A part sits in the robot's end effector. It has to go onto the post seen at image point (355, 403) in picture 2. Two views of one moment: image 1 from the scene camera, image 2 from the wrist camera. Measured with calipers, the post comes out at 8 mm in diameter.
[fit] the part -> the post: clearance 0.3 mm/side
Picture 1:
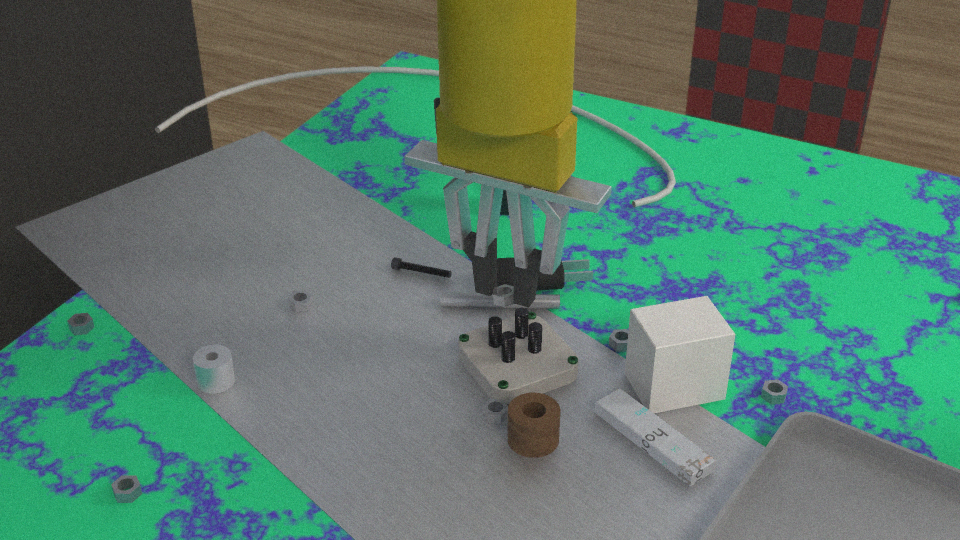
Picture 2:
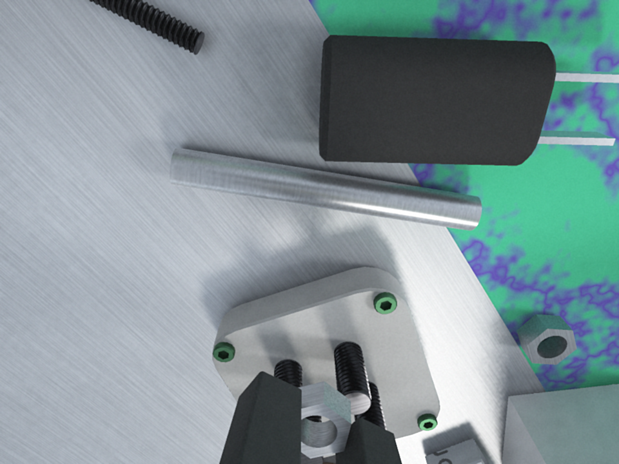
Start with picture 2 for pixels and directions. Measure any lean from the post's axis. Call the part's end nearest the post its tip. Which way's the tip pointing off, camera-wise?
Away from the camera.
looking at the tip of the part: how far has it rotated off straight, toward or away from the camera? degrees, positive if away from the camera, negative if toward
+7°
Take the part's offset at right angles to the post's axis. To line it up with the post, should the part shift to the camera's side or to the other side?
the other side
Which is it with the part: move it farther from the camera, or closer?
Move it farther from the camera, 5.6 mm.
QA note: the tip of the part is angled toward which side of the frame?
Right
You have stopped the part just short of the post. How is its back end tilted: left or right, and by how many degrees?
Left, 4°
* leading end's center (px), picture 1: [505, 300]
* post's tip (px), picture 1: [521, 311]
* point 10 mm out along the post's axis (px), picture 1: [522, 297]
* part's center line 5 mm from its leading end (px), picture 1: [504, 293]
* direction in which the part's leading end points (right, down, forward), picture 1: [0.10, 0.87, 0.49]
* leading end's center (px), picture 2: [318, 407]
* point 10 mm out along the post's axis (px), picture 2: [360, 442]
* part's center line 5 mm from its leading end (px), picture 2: [317, 424]
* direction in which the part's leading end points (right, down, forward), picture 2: [0.07, -0.33, 0.94]
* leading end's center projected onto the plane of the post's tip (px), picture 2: [317, 389]
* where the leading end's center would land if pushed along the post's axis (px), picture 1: [505, 307]
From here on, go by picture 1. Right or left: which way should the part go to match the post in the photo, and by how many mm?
Right, 9.6 mm
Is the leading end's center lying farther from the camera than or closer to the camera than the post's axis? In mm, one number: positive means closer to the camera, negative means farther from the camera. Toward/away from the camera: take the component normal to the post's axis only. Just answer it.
-3.2
